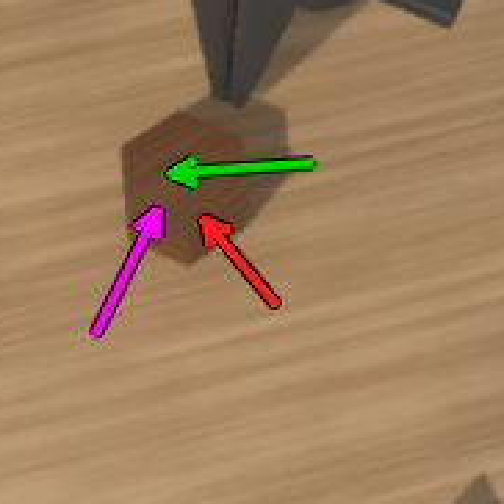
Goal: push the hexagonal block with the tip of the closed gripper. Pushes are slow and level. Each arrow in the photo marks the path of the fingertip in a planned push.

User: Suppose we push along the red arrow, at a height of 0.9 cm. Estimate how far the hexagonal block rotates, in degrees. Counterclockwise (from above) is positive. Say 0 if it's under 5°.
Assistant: 0
